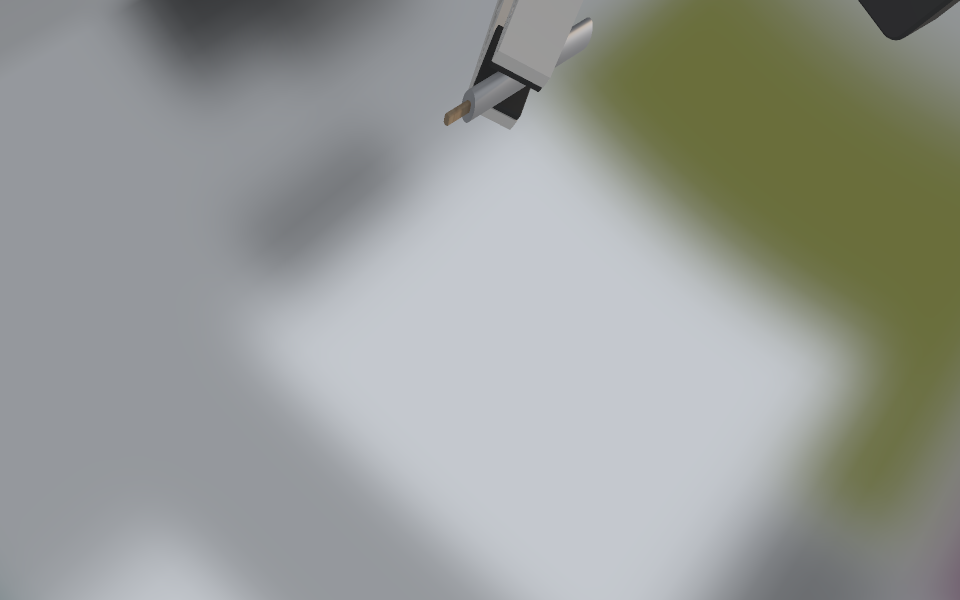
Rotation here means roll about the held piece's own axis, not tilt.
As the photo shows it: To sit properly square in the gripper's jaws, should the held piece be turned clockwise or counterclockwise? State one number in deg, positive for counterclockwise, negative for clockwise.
-15
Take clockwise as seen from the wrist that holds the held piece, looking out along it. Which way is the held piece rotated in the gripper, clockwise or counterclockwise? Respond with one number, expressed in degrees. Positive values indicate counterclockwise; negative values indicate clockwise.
-15
